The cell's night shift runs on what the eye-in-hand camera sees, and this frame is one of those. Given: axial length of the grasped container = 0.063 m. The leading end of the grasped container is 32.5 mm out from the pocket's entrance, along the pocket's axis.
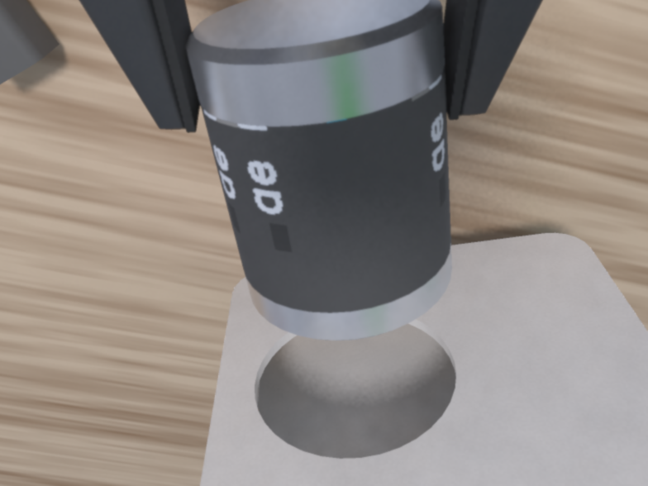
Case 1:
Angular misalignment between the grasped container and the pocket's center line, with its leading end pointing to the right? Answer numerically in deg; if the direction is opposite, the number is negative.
-0.2
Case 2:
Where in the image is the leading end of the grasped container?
(349, 277)
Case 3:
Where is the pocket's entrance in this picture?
(353, 373)
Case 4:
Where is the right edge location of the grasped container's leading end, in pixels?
(440, 263)
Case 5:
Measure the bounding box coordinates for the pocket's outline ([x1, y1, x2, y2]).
[254, 308, 455, 458]
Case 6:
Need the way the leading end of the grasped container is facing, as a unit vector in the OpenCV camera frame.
[0.14, 0.83, 0.54]
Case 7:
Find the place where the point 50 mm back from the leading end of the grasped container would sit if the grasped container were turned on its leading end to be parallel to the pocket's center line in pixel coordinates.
(319, 78)
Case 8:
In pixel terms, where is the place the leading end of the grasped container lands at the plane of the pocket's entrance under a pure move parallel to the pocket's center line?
(364, 372)
